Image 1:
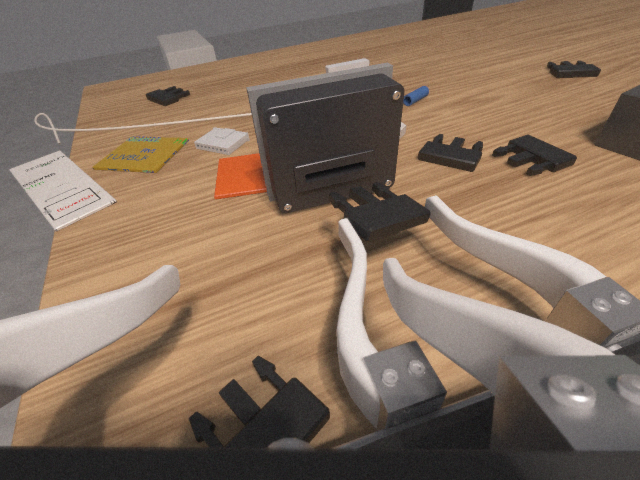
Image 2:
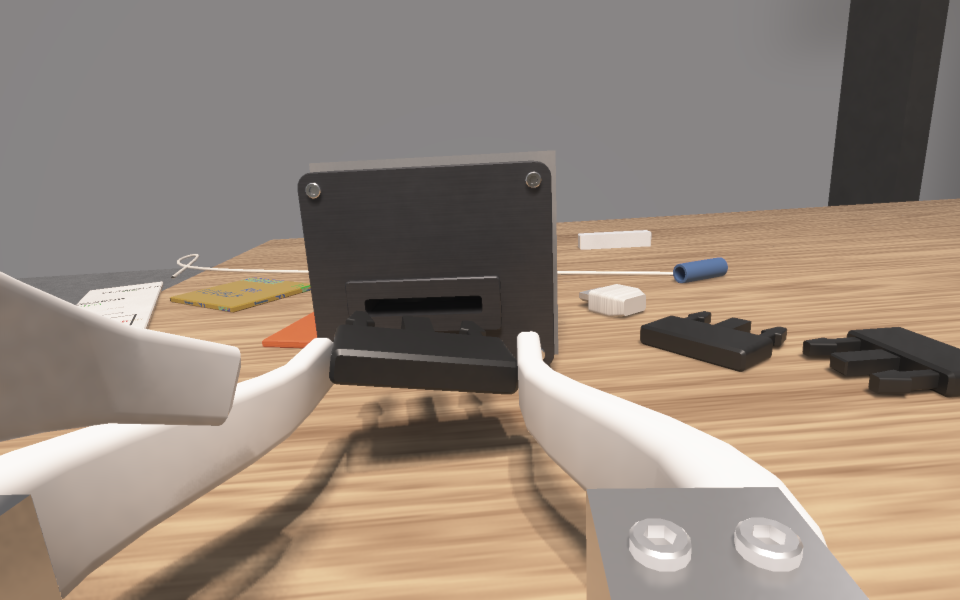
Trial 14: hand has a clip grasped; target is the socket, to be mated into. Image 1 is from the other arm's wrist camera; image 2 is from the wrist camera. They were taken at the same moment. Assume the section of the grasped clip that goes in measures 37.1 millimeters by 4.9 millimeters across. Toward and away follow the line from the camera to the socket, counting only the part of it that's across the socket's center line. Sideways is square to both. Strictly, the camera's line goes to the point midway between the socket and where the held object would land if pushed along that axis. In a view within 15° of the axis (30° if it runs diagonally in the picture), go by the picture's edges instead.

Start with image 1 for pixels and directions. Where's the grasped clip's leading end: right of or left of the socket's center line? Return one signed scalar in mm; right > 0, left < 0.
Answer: 2.2
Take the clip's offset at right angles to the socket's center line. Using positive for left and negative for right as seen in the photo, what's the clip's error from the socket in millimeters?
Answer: -2.2 mm
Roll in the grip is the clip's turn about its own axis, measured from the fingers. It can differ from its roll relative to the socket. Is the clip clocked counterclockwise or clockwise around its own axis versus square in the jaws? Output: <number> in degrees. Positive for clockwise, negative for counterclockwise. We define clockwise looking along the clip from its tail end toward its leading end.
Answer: 12
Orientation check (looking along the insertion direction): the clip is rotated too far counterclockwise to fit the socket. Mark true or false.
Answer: False
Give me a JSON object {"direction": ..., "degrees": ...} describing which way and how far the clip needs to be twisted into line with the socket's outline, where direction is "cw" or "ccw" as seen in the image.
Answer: {"direction": "ccw", "degrees": 12}
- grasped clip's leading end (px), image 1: [354, 190]
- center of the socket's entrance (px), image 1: [335, 171]
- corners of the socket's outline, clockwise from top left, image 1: [304, 174], [365, 160], [365, 169], [305, 183]
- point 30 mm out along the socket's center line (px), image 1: [354, 199]
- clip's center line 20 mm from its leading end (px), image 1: [378, 209]
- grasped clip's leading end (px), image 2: [414, 324]
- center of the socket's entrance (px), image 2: [423, 306]
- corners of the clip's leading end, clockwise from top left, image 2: [354, 310], [474, 321], [472, 337], [352, 327]
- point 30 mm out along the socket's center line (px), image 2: [405, 336]
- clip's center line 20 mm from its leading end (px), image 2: [421, 348]
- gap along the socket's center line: 24.7 mm
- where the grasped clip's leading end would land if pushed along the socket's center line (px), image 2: [428, 301]
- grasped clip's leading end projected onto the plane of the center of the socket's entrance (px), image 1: [338, 169]
